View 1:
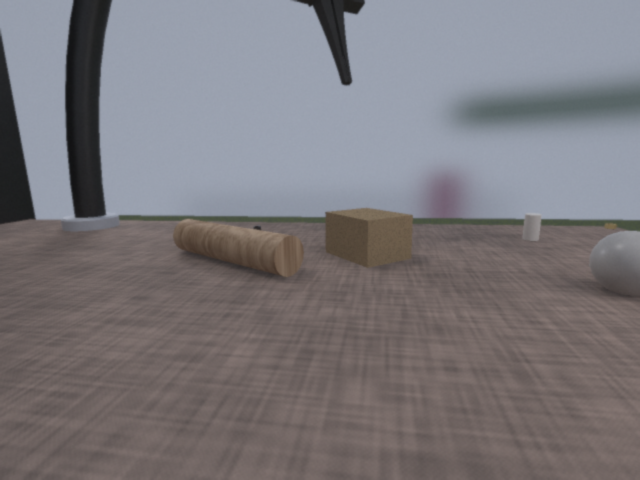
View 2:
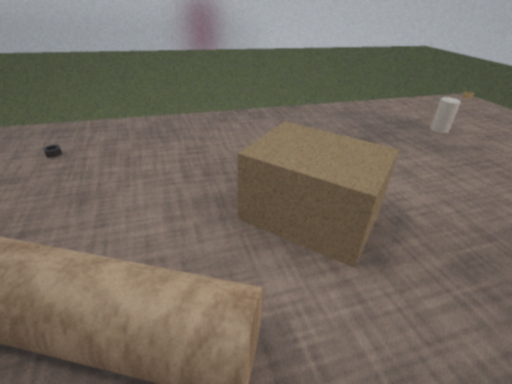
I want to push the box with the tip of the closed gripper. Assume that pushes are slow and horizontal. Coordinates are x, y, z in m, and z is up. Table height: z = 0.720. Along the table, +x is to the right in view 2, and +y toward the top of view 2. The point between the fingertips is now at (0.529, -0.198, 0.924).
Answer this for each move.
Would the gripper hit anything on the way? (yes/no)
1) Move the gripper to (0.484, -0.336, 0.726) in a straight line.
yes
